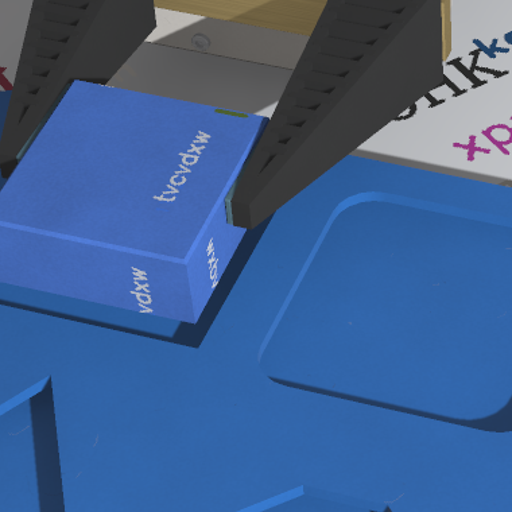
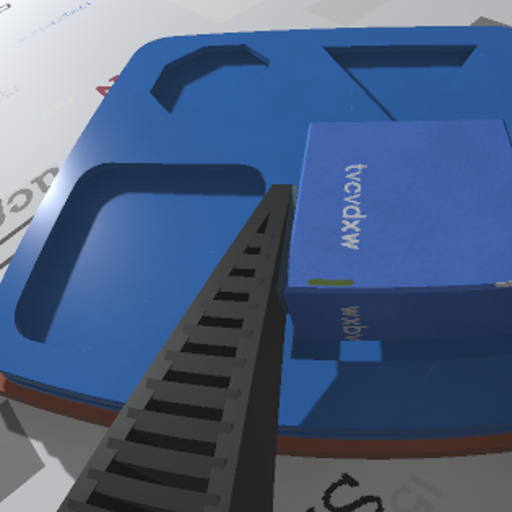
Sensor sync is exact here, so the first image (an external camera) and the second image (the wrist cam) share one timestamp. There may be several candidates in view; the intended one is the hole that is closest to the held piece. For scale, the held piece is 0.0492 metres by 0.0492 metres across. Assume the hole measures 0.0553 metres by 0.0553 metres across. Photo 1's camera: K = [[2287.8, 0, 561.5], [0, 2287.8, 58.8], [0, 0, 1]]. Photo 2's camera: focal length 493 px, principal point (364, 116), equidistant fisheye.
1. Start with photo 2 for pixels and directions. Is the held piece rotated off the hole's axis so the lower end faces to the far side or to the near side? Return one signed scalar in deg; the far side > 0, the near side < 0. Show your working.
If it were straight, the held piece would be seen about 35° from end-on
It's seen about 37° from end-on
Its top leans 37 - 35 = 2° to the far side, so its lower end points to the near side
Answer: -2
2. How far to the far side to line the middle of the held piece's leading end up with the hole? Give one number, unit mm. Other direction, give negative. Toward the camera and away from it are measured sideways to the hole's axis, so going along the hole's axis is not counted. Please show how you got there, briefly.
Photo 2: lower end at (410, 249), hole at (414, 256)
Photo 1: lower end at (138, 229), hole at (134, 241)
Let g be the gap along the axis, d the offset away from photo 2's camera, and s the offset to the right in photo 2
s ≈ -1.0 mm
In photo 2 it looks 1.5 mm out along the axis: 0.57 g + 0.82 d + 0.01 s = 1.5
In photo 1 it looks 2.6 mm out along the axis: 0.74 g - 0.55 d + 0.39 s = 2.6
Solving: g = 3.6 mm, d = -0.6 mm
Answer: 0.6
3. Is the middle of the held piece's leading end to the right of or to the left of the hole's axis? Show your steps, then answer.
Lower end at (410, 249), hole at (414, 256)
Gap along the axis ≈ 3.6 mm
Pushed straight in, it lands at (410, 258)
Its miss has a component of 4.1 px left
Scale that way ≈ 4.08 px/mm
Offset = 4.1 / 4.08 = 1.0 mm
Answer: Left
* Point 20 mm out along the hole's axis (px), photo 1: (125, 177)
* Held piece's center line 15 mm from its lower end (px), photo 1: (130, 182)
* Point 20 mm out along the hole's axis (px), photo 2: (417, 203)
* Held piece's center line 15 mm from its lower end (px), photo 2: (412, 208)
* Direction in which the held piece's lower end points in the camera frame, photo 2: [0.03, 0.80, 0.60]
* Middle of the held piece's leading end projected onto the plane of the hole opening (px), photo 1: (139, 240)
